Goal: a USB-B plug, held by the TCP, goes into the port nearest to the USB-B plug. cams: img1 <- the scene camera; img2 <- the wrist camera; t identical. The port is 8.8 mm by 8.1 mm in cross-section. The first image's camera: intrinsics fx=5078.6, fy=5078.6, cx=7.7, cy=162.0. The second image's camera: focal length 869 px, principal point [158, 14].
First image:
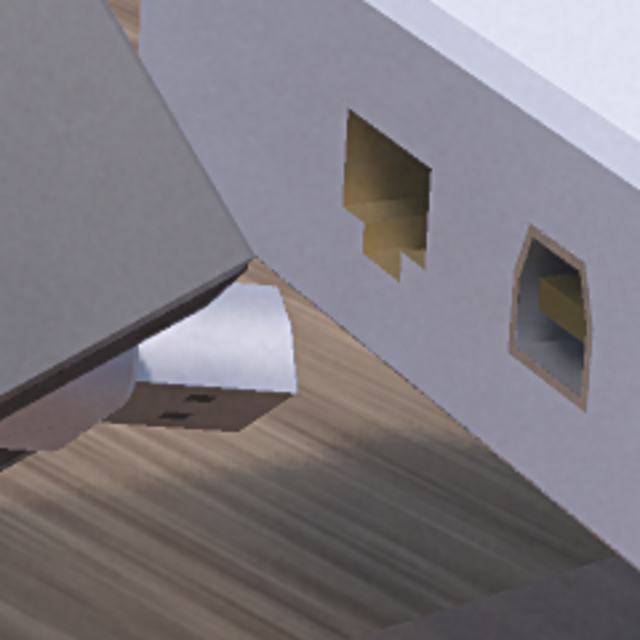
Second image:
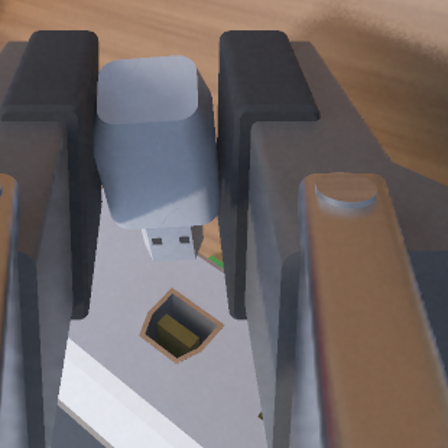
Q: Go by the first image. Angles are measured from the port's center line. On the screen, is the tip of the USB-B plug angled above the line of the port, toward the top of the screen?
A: No

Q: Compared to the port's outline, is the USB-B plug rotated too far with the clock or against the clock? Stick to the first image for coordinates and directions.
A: against

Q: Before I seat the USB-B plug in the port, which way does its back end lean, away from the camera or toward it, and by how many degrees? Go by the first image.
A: Toward the camera, by 3 degrees.

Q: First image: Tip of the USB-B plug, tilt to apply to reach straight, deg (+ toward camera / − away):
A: 3°

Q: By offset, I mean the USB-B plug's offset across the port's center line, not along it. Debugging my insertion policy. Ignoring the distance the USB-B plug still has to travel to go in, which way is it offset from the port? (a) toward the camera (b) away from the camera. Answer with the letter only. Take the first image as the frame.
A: a

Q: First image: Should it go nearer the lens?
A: No
